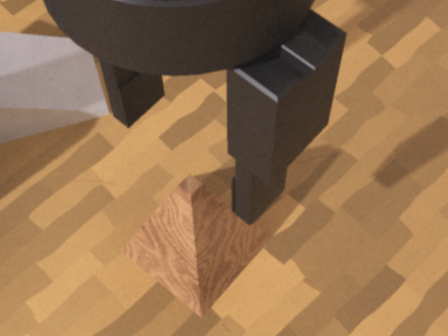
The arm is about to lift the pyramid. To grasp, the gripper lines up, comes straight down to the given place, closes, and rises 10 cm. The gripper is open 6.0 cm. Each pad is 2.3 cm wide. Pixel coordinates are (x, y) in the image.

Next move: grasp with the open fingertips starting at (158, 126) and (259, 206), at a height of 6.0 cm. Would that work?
Yes
